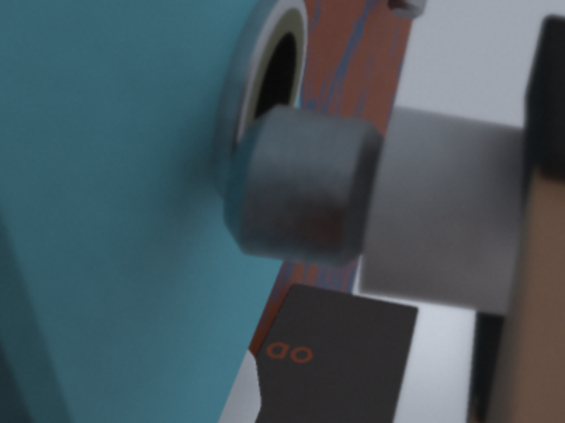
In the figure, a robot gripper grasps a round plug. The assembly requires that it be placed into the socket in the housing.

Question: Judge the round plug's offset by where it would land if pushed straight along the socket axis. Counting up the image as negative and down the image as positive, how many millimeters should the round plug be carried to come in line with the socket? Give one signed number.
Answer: -9.1 mm

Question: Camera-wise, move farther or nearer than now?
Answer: Farther

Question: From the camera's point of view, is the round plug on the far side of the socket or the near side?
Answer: The near side

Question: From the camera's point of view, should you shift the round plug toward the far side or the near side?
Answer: The far side

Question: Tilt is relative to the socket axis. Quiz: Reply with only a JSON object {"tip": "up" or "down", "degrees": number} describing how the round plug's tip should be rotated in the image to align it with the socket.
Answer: {"tip": "up", "degrees": 2}
